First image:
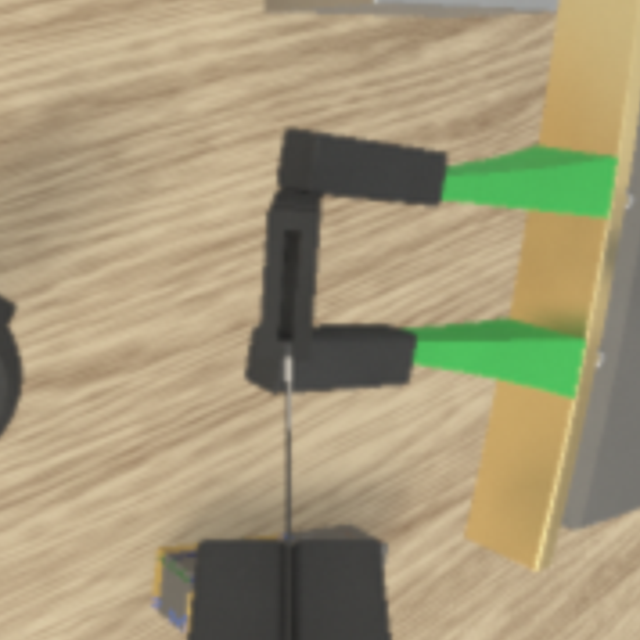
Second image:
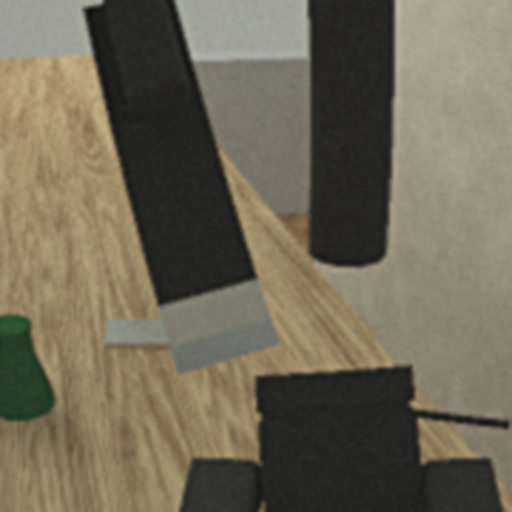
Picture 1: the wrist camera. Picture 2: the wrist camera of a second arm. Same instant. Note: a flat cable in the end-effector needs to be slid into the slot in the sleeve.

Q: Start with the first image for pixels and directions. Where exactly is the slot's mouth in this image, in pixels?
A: [289, 286]

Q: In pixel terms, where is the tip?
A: [288, 387]

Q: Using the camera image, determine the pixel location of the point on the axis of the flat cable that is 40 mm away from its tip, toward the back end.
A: [289, 580]

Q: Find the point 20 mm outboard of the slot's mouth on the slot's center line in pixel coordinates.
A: [282, 323]

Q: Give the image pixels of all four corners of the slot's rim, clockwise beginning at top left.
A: [286, 230], [299, 231], [292, 340], [278, 339]

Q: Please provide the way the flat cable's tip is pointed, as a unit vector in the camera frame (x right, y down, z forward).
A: [0.00, -0.29, 0.96]

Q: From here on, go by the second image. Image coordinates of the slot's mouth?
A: [332, 373]

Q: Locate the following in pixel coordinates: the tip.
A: [229, 359]

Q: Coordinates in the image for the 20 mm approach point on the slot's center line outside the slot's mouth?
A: [321, 239]

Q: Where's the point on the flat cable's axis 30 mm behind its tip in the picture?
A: [171, 165]

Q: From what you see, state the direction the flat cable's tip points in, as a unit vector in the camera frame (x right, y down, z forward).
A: [0.32, 0.90, -0.30]

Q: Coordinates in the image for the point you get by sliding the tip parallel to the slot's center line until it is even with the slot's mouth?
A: [230, 378]

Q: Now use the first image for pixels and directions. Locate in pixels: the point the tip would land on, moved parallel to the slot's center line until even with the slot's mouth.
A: [289, 381]

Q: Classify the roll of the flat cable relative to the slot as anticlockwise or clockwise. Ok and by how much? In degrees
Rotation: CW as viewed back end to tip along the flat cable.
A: Anticlockwise, 4°

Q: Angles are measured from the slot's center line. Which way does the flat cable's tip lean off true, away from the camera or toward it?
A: Toward

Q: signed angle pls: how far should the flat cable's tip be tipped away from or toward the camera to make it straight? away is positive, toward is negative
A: +14°

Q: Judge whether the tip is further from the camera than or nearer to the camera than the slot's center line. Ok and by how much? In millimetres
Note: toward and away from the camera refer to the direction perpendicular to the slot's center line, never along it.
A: Further, 14.3 mm

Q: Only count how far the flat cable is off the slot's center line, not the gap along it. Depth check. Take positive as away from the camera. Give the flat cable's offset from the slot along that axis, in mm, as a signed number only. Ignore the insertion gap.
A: +14.3

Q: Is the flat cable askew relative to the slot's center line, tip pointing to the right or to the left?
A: Left

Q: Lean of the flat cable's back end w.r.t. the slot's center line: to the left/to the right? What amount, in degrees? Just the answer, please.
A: Right, 5°

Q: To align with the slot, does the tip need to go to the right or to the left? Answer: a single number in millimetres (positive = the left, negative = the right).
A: 2.2

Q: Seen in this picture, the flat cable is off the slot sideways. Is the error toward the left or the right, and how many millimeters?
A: Toward the right, 2.2 mm
